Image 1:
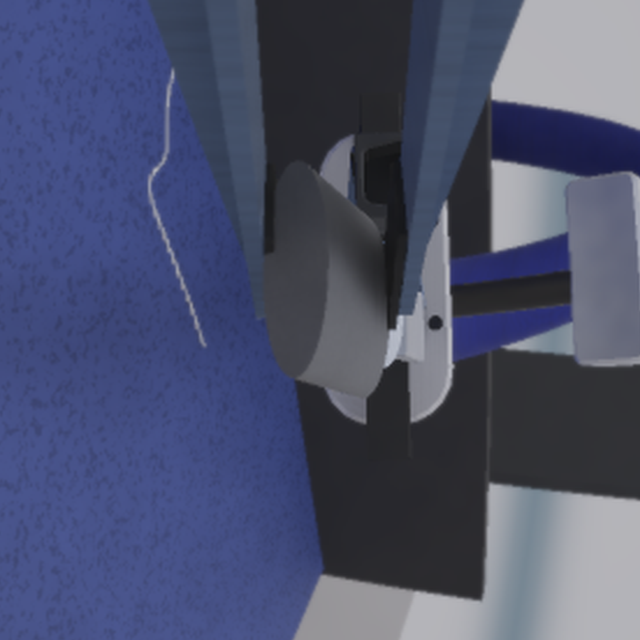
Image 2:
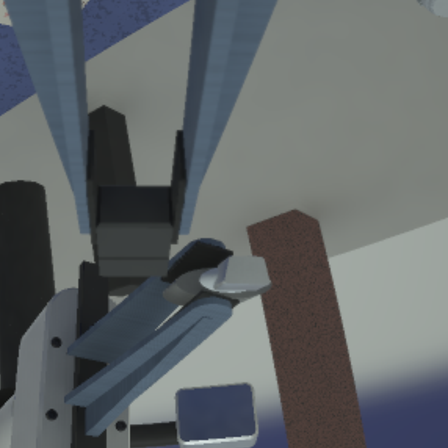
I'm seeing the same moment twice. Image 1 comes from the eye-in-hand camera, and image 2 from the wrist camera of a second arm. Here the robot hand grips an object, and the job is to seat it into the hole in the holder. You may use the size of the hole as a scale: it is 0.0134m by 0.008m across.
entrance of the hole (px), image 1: (385, 174)
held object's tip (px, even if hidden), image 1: (404, 329)
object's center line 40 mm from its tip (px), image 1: (320, 280)
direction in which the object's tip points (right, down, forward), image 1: [0.35, 0.22, 0.91]
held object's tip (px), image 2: (247, 270)
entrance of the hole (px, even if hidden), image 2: (133, 257)
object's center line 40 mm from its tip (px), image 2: (211, 291)
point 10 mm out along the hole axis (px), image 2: (132, 275)
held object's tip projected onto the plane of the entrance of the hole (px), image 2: (248, 266)
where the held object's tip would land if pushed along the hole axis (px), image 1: (404, 330)
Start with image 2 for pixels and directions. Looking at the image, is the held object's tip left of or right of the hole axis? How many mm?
right, 30 mm
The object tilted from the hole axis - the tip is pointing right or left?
right
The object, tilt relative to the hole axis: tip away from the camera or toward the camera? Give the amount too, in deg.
toward, 16.6°
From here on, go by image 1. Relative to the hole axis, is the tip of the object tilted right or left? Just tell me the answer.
right
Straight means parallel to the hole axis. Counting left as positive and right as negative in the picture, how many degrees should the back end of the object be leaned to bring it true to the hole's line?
-18.2°
